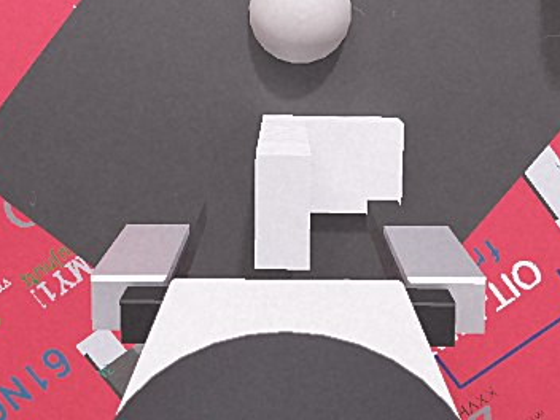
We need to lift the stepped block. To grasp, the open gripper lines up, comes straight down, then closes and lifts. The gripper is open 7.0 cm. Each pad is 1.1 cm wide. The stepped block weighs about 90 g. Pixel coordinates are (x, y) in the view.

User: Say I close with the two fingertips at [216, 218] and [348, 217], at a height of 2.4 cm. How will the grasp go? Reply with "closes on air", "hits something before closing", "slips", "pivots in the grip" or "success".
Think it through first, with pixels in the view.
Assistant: Way in: clear.
The fingers overlap it by 3.1 cm from their tips.
Width at the pads: 2.3 cm
Once gripped, the pads press on it head-on.
Weight: about 90 g
Center of mass: [306, 175], 2.6 cm horizontally from the middle of where it's gripped
The pads can hold that.
Answer: success
